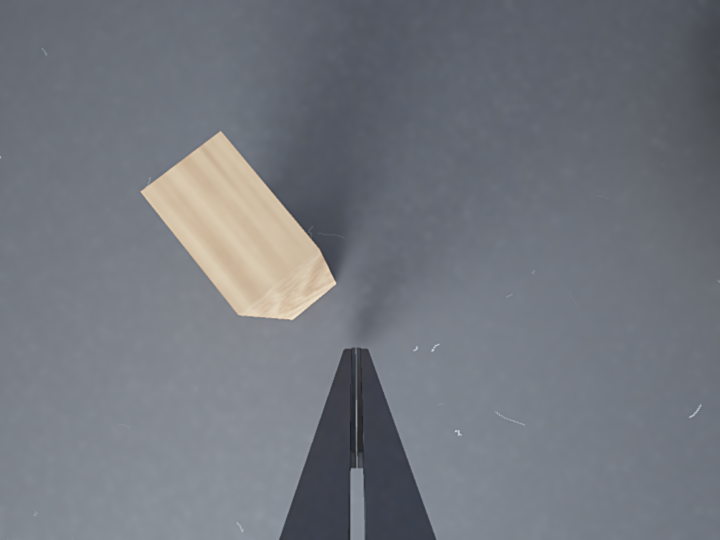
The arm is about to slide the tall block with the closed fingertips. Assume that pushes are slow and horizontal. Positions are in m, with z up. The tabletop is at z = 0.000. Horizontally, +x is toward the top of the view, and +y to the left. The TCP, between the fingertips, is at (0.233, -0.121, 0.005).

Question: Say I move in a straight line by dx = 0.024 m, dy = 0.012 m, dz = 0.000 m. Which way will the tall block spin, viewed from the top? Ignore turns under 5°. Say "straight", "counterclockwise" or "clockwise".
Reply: counterclockwise
